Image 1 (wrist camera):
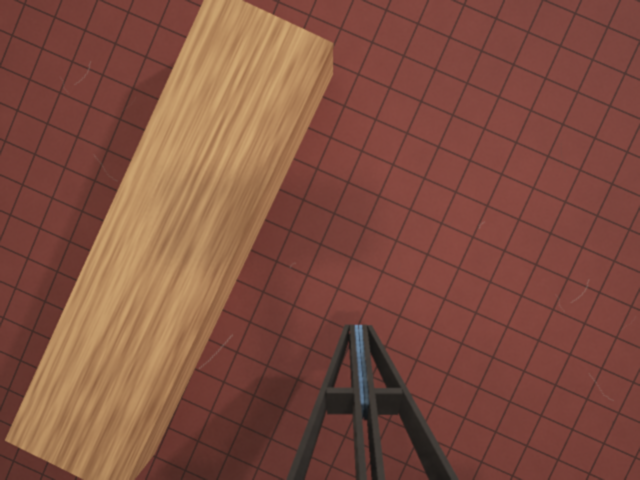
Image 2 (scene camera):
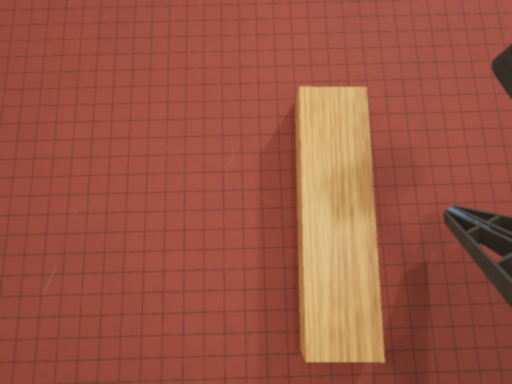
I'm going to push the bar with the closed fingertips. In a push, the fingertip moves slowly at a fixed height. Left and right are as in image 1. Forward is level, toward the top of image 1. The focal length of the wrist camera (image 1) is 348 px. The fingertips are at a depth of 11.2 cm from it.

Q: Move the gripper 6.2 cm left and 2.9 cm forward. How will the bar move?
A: It slides along with almost no turn.

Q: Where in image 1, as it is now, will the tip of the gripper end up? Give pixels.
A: [167, 244]

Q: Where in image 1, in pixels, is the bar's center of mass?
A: [179, 245]
